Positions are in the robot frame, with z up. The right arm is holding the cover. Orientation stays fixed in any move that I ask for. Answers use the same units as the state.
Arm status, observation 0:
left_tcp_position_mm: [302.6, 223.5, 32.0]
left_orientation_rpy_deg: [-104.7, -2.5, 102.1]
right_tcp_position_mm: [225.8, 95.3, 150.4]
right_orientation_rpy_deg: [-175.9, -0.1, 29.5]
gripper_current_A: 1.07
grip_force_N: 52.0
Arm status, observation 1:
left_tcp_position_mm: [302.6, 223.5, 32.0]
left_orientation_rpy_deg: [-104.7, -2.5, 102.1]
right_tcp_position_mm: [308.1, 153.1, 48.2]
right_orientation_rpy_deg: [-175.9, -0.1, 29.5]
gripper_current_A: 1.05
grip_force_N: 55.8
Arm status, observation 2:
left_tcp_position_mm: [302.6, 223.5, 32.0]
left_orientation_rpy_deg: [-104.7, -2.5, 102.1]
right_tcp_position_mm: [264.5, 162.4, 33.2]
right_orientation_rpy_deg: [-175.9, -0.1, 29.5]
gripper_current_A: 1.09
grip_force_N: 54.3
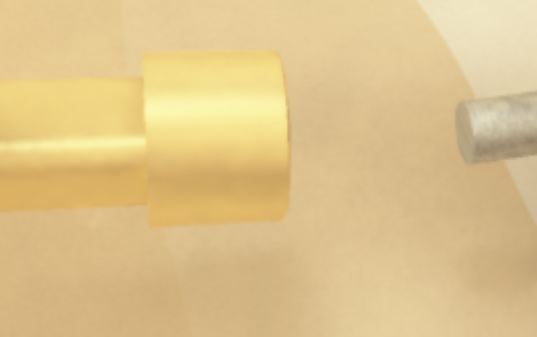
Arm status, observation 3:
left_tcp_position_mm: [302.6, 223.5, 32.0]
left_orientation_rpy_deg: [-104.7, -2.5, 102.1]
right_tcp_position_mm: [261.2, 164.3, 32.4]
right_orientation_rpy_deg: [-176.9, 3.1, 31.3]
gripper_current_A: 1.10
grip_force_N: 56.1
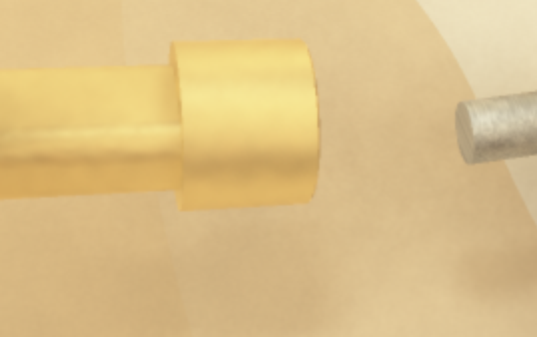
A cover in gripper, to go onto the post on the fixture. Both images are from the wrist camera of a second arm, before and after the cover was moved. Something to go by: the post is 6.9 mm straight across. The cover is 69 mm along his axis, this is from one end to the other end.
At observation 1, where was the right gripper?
[308.1, 153.1, 48.2]

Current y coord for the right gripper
164.3
